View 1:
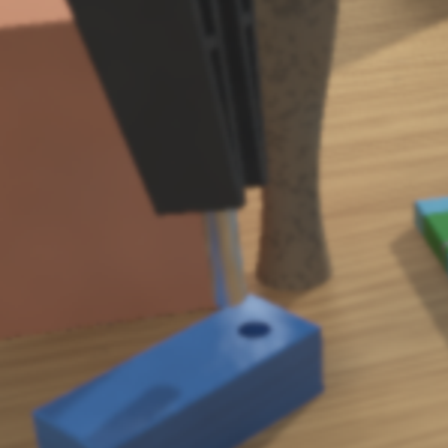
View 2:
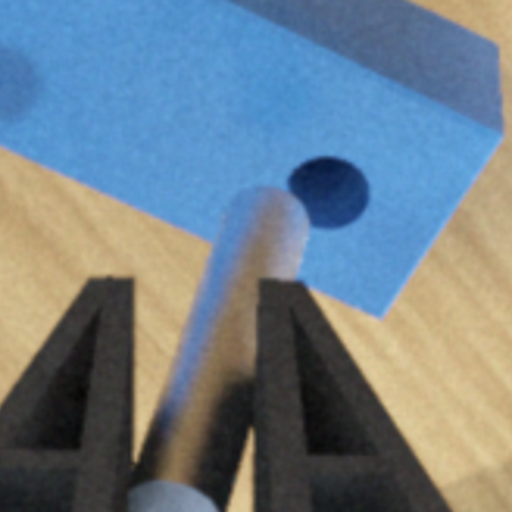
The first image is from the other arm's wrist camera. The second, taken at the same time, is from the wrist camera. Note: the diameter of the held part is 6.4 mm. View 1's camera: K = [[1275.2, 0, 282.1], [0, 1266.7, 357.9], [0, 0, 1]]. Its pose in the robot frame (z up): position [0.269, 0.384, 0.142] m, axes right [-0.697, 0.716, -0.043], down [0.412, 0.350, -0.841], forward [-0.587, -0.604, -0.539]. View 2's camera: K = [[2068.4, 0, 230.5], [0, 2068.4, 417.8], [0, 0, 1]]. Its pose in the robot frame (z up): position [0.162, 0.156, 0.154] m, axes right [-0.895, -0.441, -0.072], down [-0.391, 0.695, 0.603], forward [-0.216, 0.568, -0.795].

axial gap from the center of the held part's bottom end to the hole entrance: 0.9 cm
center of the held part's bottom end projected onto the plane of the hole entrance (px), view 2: (273, 160)
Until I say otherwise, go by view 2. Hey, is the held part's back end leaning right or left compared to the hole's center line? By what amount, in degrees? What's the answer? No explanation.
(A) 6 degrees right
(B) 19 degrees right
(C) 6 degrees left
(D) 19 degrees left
C
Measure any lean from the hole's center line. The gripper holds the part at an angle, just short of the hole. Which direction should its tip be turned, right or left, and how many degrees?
Left, 6 degrees
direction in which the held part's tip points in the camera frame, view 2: [0.18, -0.59, 0.79]
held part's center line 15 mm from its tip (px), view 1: (221, 229)
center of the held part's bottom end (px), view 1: (230, 297)
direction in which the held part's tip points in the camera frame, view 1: [0.08, 0.78, 0.62]
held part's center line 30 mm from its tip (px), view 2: (185, 472)
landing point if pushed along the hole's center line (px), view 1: (233, 339)
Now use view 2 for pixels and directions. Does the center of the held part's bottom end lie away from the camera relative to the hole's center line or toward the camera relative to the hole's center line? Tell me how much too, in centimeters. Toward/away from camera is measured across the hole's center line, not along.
toward, 0.3 cm
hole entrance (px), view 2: (327, 193)
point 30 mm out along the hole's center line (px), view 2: (311, 427)
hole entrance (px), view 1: (254, 329)
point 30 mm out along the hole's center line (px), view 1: (245, 187)
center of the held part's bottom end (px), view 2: (266, 223)
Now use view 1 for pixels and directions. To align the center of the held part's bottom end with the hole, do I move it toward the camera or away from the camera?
away
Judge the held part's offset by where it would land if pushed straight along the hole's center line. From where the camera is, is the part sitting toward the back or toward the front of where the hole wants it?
front
